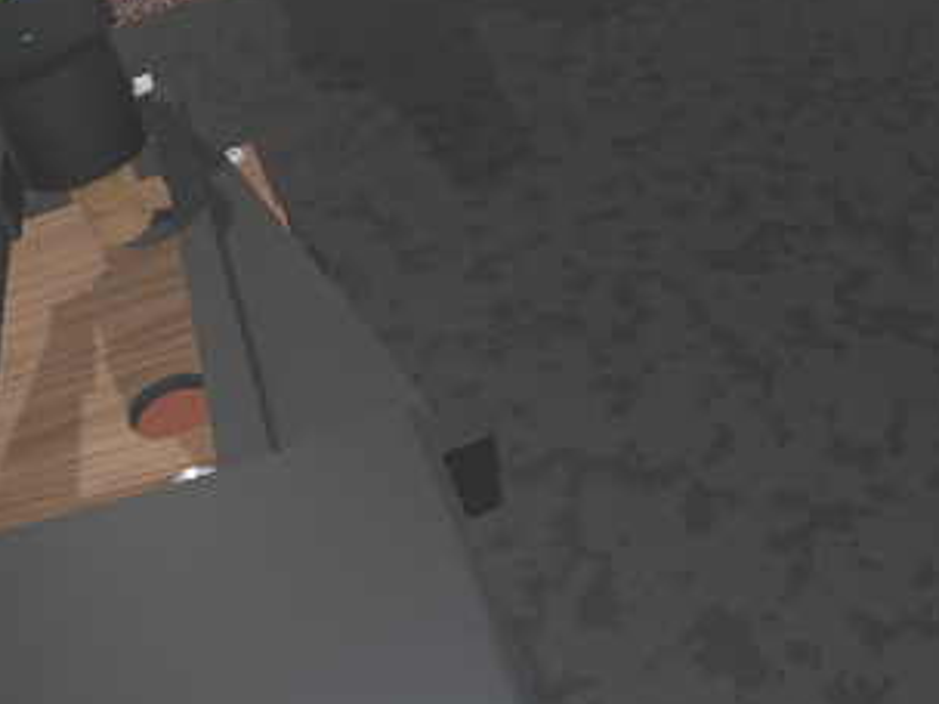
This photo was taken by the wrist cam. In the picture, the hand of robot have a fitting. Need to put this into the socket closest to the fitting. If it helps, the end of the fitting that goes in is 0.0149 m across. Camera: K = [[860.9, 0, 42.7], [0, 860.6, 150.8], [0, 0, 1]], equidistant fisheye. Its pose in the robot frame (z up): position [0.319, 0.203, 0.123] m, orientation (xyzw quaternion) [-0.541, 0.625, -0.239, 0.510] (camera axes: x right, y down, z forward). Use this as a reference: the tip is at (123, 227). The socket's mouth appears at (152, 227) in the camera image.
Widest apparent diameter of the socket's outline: 67 px
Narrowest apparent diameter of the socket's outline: 32 px
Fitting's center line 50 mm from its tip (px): (32, 38)
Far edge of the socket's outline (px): (146, 213)
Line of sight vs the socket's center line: 61.0°
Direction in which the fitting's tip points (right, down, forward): [0.41, 0.82, 0.41]
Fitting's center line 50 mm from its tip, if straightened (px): (40, 31)
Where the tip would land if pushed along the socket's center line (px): (128, 238)
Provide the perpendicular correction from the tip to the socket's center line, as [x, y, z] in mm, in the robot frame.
[1.8, -6.0, 0.0]
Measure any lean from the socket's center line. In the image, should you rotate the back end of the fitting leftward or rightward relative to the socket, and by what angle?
Rightward, 2.4°
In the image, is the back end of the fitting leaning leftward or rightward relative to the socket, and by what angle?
Leftward, 2.4°
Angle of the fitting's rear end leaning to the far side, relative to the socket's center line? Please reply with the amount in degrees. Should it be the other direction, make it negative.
-2.6
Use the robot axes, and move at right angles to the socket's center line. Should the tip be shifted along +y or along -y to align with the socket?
-y
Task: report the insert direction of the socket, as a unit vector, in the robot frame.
[0.00, 0.00, -1.00]
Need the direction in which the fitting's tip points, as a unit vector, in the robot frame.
[0.05, -0.03, -1.00]
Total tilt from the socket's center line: 3.6°
